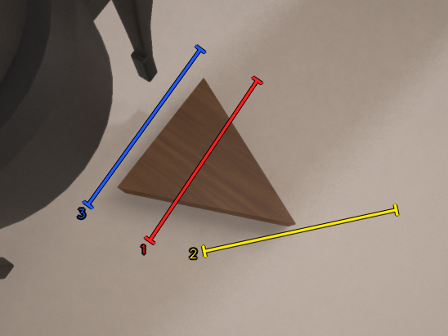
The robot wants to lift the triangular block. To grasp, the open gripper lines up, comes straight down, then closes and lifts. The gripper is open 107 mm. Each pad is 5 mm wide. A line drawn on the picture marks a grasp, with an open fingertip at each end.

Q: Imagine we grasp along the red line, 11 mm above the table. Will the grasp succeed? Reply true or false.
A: true
